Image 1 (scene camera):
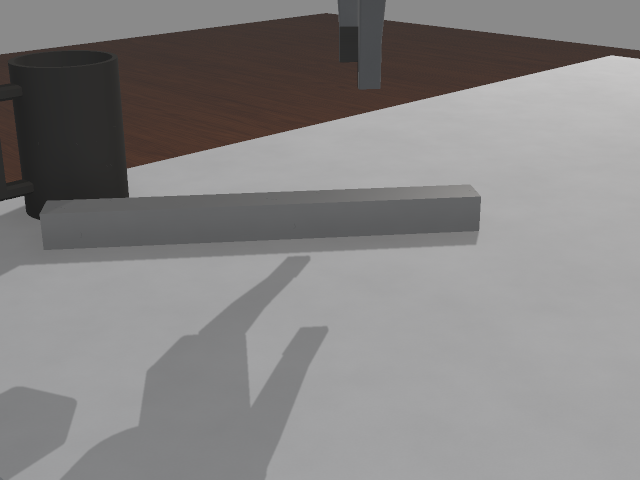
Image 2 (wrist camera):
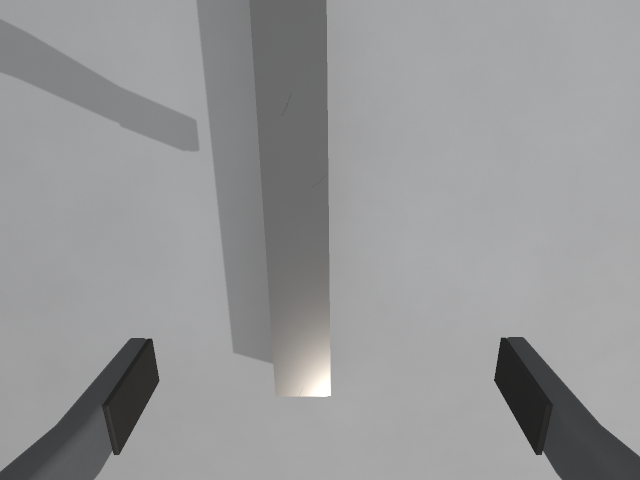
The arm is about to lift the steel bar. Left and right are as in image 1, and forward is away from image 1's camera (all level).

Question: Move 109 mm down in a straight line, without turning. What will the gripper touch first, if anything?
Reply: The table
